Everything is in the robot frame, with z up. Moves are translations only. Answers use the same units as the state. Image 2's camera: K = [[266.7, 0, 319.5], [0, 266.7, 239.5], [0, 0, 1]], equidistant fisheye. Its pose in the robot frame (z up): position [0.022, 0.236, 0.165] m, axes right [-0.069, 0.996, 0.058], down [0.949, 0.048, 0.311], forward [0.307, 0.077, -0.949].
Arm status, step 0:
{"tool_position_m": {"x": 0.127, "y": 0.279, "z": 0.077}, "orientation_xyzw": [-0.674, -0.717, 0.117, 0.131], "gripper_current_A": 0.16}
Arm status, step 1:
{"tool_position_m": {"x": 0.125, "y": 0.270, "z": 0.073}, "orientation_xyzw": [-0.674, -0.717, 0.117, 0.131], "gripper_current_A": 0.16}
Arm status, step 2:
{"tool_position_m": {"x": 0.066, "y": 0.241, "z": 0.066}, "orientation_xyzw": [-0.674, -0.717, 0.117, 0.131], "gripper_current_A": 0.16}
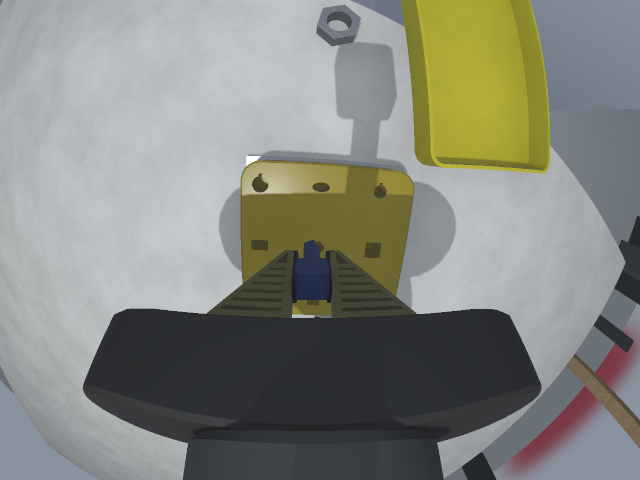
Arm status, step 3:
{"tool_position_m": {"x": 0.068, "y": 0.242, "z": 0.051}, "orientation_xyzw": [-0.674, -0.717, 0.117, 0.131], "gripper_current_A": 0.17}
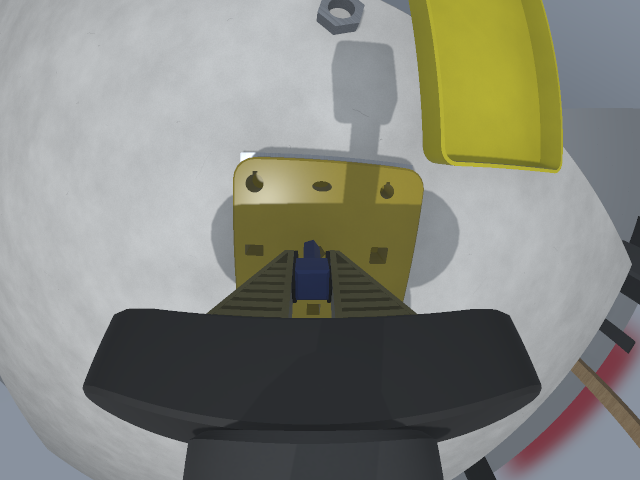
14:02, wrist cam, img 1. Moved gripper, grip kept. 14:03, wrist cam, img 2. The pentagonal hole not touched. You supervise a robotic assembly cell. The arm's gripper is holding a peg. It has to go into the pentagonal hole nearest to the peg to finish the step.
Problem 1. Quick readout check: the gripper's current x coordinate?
0.068
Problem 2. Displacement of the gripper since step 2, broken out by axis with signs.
{"x": 0.002, "y": 0.001, "z": -0.015}
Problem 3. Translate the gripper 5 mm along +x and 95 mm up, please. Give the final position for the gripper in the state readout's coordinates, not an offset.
{"x": 0.073, "y": 0.242, "z": 0.146}
